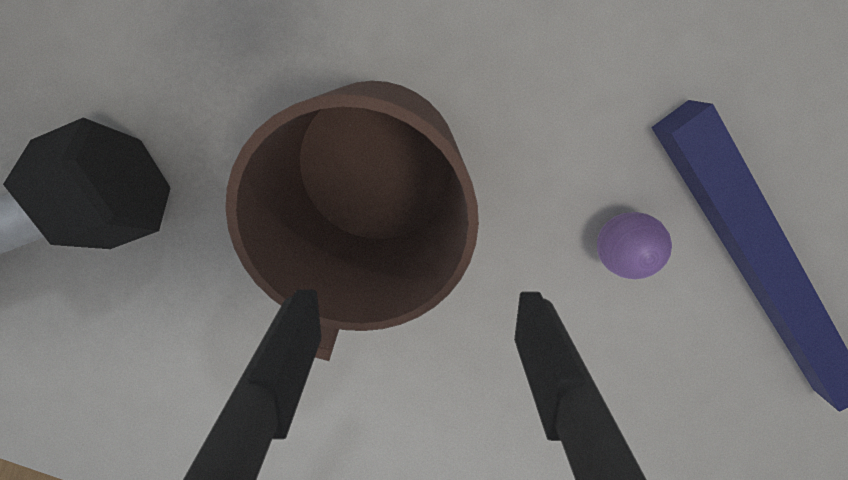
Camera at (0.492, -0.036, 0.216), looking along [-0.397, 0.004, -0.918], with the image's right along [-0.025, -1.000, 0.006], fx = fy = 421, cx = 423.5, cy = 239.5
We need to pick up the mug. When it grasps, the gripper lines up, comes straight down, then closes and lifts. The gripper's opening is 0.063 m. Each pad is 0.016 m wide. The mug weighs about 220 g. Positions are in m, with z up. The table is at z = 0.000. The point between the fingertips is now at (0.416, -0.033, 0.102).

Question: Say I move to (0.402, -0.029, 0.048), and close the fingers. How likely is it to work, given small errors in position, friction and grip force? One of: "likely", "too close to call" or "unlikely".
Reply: unlikely
